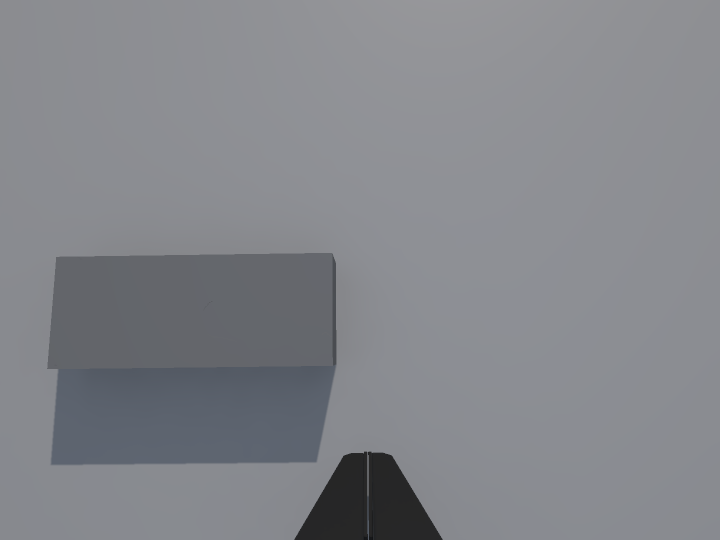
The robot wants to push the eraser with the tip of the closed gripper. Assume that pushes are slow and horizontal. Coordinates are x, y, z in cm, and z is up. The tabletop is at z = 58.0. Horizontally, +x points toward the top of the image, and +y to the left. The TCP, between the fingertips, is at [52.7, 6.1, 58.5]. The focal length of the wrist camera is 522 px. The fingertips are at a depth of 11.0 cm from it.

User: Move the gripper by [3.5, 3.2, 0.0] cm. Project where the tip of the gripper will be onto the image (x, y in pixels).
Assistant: [223, 296]

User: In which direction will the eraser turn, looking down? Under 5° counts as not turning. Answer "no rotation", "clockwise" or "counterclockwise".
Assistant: counterclockwise

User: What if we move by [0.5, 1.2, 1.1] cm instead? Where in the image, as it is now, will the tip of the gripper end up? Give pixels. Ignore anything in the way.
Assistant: [305, 441]

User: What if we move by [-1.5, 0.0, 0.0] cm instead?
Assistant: [367, 533]
